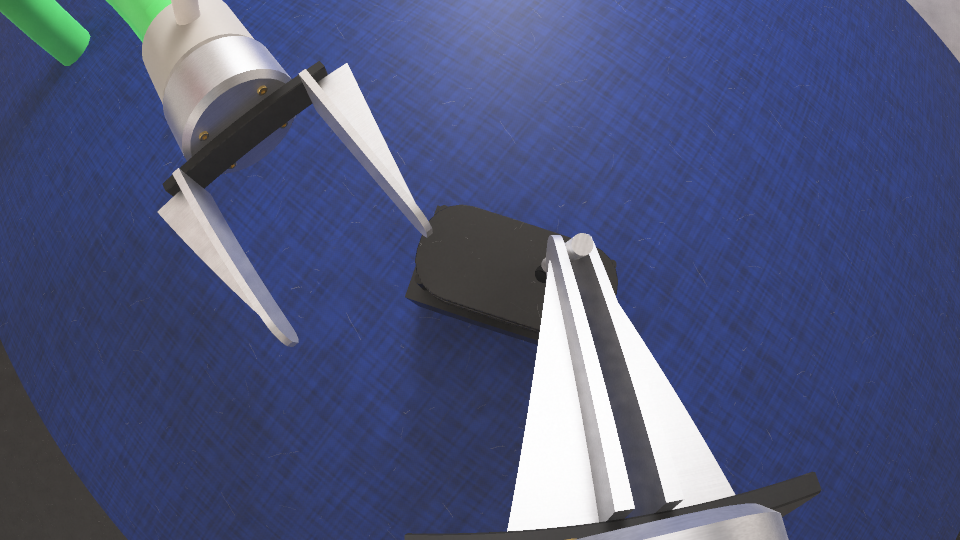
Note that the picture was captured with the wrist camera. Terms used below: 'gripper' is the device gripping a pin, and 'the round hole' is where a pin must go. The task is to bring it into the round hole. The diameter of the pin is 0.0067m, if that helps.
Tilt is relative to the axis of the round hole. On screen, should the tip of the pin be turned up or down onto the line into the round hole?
down
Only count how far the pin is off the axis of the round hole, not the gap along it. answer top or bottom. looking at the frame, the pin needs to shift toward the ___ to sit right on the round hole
bottom
